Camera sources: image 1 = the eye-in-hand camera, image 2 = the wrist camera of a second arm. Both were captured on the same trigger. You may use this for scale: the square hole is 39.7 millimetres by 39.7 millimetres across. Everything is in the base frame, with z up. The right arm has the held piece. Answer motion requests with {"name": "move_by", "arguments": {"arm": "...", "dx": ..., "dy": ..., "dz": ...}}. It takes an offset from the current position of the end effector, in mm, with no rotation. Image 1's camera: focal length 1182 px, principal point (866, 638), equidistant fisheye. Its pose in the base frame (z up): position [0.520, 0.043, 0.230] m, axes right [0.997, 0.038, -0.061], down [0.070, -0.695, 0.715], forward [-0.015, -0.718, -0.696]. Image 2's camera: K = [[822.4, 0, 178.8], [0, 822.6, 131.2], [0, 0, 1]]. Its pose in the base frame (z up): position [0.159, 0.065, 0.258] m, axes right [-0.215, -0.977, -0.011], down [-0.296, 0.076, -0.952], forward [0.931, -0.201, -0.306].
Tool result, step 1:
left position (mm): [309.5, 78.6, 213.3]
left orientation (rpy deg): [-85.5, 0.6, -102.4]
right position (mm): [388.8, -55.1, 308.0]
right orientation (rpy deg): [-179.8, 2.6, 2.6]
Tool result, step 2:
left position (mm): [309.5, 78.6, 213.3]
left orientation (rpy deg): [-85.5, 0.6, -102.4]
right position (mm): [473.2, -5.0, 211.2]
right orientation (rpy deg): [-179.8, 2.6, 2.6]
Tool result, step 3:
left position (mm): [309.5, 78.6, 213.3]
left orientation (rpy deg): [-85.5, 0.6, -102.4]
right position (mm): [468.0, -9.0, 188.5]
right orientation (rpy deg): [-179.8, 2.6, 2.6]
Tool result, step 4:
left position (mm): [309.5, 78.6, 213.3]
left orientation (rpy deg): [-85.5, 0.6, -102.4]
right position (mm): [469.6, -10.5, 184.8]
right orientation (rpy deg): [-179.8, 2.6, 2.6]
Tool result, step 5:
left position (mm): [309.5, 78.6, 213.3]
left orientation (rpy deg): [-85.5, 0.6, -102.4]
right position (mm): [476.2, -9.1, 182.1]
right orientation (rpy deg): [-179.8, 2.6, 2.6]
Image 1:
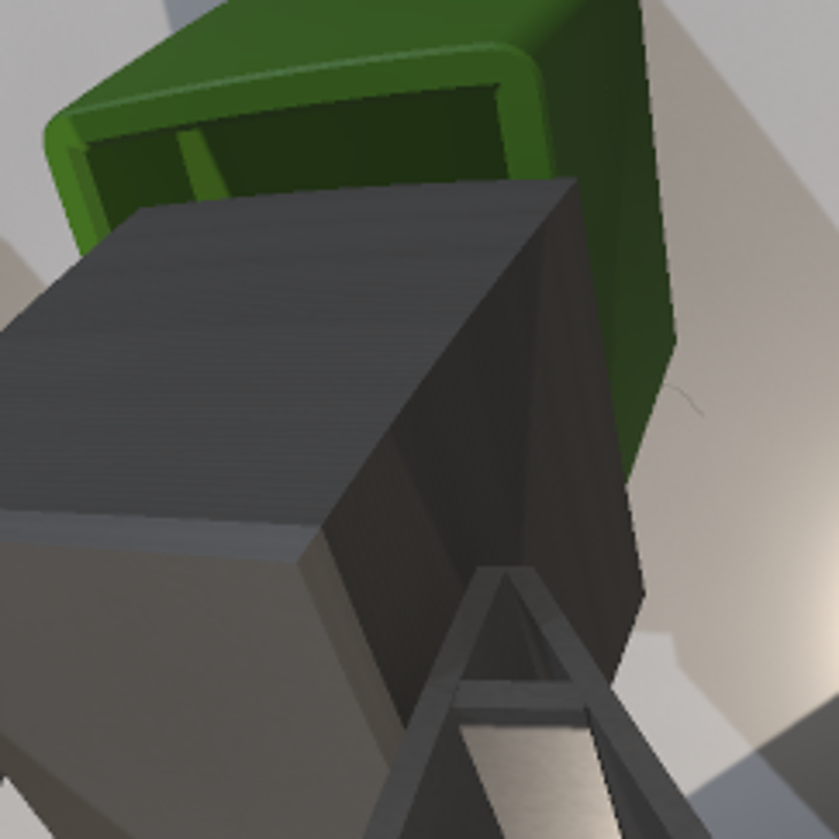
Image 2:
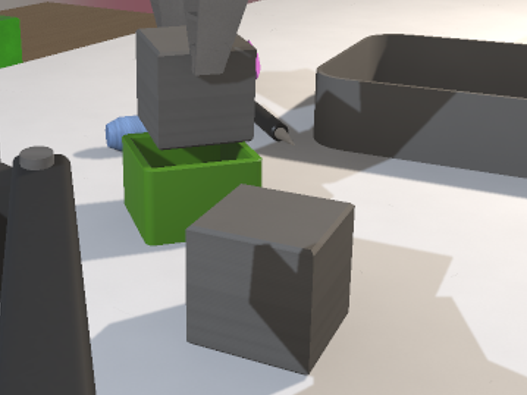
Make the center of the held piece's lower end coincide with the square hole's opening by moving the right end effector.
{"name": "move_by", "arguments": {"arm": "right", "dx": -8.6, "dy": 3.7, "dz": -4.3}}
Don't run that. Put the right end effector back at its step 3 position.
{"name": "move_by", "arguments": {"arm": "right", "dx": -8.2, "dy": 0.1, "dz": 6.4}}
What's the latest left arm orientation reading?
[-85.5, 0.6, -102.4]
